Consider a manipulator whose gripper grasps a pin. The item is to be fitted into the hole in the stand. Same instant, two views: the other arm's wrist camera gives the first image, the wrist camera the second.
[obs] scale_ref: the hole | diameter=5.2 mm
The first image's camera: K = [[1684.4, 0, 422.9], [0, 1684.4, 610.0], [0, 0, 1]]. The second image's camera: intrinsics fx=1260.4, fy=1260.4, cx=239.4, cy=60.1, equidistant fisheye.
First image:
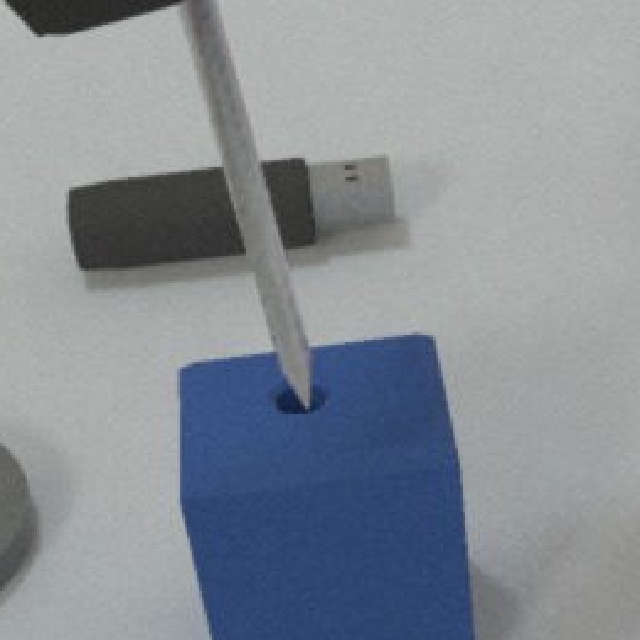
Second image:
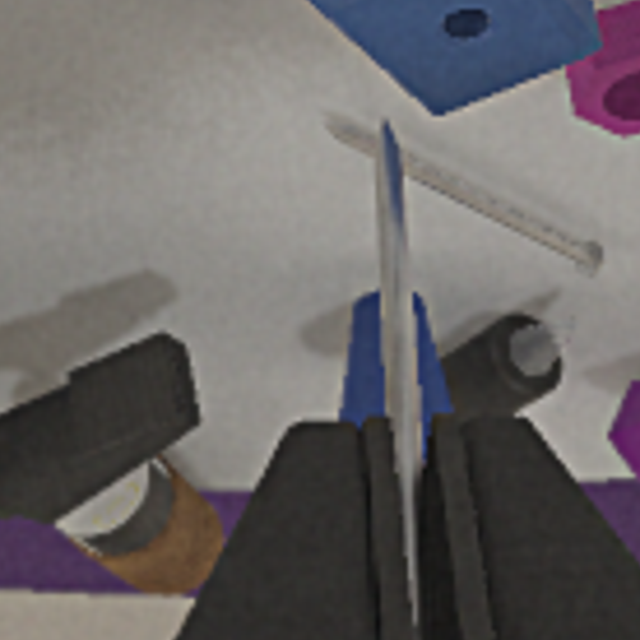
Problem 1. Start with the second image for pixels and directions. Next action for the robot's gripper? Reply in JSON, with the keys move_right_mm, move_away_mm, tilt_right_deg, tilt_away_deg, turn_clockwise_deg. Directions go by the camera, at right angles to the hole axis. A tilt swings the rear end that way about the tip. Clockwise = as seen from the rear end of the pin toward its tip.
{"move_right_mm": 9.7, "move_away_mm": -5.8, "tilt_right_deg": 0, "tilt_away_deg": 6, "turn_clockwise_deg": 0}
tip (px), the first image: (307, 406)
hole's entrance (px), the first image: (300, 394)
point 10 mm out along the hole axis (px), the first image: (286, 308)
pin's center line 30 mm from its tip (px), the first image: (223, 99)
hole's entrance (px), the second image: (467, 28)
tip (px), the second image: (385, 119)
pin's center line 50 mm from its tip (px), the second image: (410, 572)
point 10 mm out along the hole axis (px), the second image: (478, 106)
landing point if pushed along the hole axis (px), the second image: (381, 70)
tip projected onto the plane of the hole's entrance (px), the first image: (316, 462)
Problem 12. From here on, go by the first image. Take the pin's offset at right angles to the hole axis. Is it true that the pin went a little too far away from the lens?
No
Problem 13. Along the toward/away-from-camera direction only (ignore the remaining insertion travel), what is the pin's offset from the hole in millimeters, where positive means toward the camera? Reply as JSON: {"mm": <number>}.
{"mm": 11.3}
